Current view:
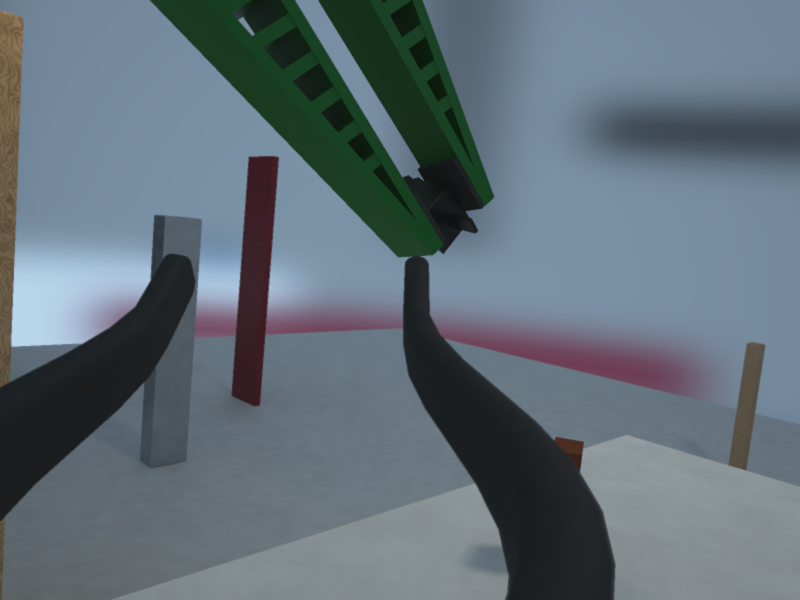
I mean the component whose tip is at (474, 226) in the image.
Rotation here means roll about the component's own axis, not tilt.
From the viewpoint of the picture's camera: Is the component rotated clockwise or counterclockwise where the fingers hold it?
Counterclockwise
